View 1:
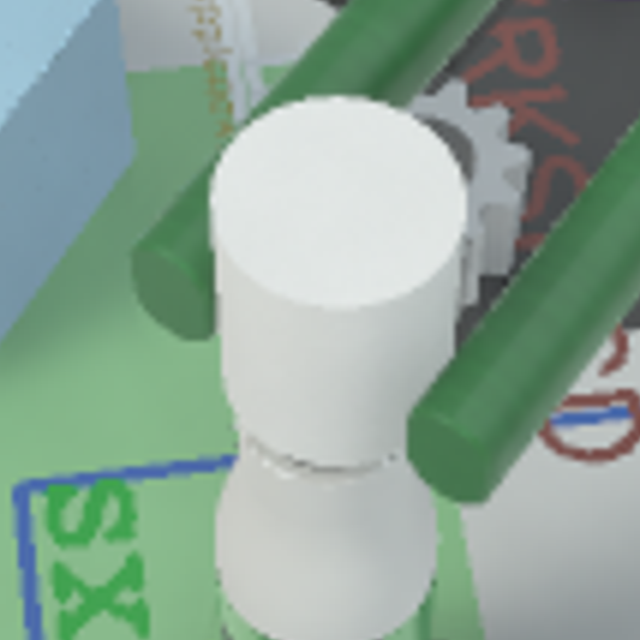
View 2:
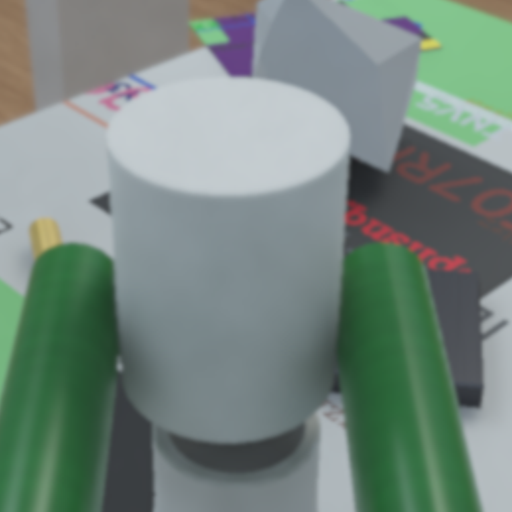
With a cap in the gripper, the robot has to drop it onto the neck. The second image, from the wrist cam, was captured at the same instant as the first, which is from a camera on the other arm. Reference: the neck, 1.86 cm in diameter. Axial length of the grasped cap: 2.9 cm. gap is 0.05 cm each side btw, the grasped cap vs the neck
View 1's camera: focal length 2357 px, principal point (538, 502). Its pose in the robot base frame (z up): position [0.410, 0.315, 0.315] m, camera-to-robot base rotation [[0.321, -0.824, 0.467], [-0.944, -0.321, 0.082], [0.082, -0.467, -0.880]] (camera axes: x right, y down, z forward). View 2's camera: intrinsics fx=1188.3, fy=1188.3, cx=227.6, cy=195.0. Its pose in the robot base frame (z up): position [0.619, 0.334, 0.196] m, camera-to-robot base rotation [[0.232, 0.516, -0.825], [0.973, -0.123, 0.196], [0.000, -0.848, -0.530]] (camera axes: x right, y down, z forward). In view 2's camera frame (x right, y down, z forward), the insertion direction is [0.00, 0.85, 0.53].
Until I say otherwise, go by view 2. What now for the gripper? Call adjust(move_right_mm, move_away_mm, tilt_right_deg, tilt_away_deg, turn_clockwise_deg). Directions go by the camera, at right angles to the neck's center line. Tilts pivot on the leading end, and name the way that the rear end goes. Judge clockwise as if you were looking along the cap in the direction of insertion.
adjust(1.0, 0.2, 0, 0, 0)

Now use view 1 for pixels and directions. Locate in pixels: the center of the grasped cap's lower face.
(336, 368)

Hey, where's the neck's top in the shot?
(327, 404)

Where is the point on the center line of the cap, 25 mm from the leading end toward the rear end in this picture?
(338, 225)

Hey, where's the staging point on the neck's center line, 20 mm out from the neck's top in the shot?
(328, 298)

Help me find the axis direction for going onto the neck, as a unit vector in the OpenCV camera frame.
[-0.08, 0.47, 0.88]

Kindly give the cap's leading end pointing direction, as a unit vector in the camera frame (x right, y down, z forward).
[-0.08, 0.47, 0.88]

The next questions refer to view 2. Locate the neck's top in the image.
(236, 423)

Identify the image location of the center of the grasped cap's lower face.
(228, 369)

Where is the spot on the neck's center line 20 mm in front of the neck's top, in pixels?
(237, 275)

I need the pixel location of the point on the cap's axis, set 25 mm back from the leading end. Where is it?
(228, 167)

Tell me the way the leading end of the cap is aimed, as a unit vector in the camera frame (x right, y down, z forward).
[0.00, 0.85, 0.53]

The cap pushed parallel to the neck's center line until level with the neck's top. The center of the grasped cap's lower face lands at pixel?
(228, 424)

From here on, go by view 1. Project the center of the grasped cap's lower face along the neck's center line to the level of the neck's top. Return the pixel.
(336, 408)

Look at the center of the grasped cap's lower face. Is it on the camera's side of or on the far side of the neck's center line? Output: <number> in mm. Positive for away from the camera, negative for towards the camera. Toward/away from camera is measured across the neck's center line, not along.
-0.4
